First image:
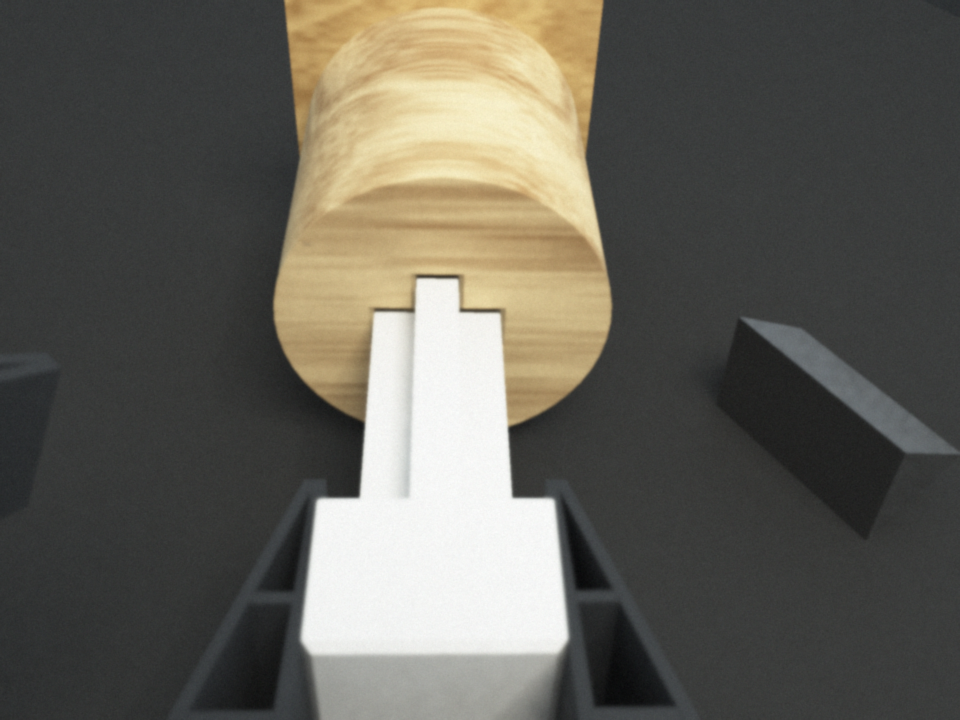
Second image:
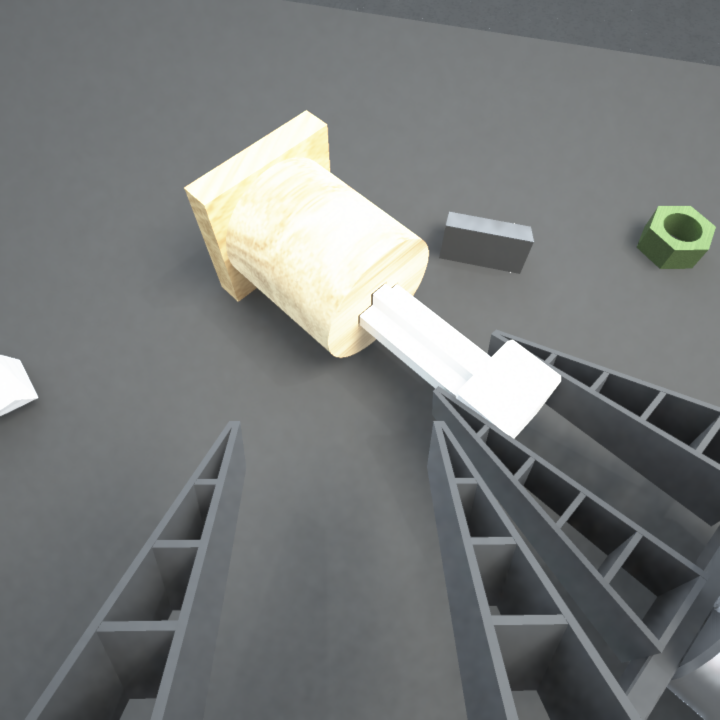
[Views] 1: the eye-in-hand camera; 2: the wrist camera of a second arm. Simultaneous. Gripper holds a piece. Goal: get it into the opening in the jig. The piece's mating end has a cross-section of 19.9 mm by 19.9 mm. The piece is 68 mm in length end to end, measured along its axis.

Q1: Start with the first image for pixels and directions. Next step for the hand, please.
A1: It's lined up and straight, so slide it straight in.
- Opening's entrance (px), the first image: [437, 327]
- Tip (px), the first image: [437, 328]
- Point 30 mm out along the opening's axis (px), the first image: [436, 466]
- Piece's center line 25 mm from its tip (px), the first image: [436, 440]
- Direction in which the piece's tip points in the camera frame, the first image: [-0.03, -0.67, 0.74]
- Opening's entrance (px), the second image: [378, 304]
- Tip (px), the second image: [378, 304]
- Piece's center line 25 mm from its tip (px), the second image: [428, 345]
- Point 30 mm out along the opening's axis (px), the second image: [438, 353]
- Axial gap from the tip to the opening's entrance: 0.2 mm
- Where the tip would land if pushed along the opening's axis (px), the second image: [378, 304]
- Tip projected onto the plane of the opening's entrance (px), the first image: [437, 327]
